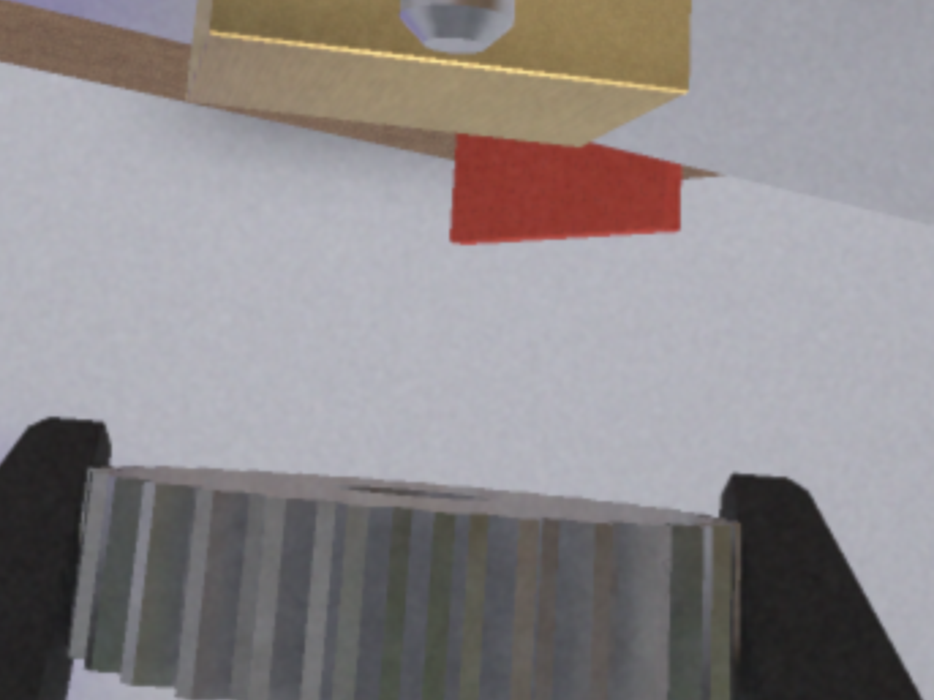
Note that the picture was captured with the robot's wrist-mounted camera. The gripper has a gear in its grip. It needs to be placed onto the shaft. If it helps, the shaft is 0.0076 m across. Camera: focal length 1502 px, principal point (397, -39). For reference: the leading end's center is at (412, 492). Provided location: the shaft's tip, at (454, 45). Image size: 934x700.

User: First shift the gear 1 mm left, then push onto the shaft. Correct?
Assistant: Not yet. That move goes the wrong way. Move the gear 1 mm right. Then guide it straight on.
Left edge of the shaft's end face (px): (423, 43)
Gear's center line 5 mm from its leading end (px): (405, 581)
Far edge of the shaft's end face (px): (454, 53)
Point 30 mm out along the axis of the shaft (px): (421, 527)
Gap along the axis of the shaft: 28 mm
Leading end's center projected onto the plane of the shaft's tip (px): (443, 45)
